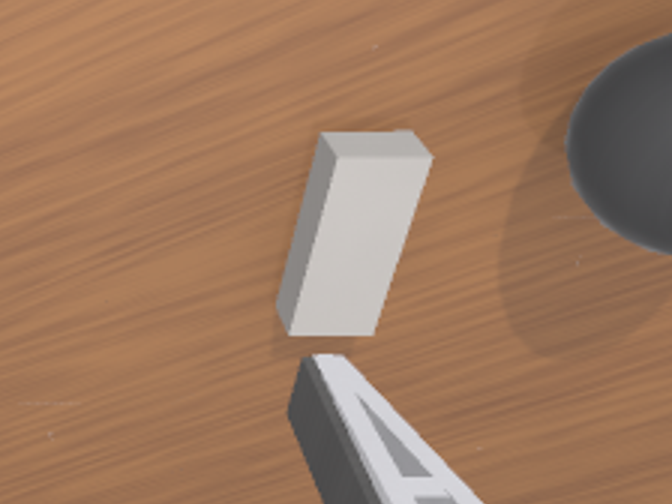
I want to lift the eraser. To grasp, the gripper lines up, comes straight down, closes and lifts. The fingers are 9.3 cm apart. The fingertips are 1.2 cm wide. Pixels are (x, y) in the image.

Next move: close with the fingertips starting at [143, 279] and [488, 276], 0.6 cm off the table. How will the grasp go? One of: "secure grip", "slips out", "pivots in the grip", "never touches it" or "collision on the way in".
secure grip
